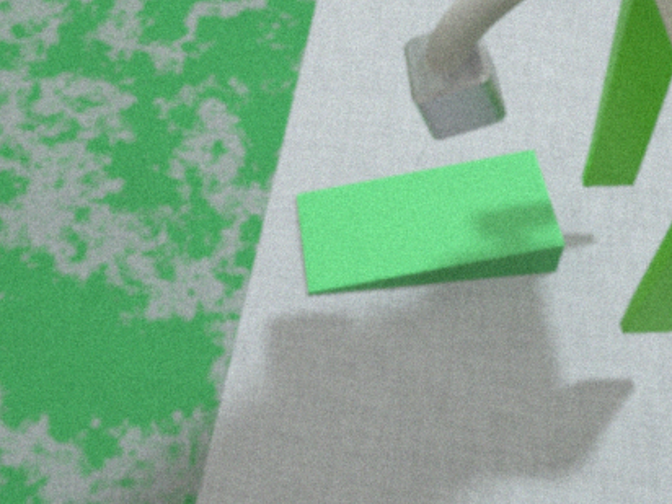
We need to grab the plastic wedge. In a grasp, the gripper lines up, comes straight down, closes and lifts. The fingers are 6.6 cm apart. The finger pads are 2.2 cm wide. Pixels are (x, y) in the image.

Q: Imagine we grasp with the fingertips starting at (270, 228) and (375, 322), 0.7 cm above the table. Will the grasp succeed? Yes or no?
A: No
